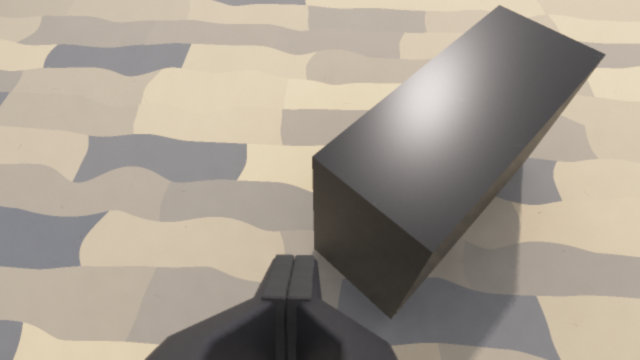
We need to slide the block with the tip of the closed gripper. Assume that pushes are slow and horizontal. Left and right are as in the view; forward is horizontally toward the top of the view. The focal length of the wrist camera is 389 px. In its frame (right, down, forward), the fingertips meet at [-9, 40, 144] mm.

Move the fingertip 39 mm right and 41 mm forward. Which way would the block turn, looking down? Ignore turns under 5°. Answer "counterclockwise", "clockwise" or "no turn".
no turn
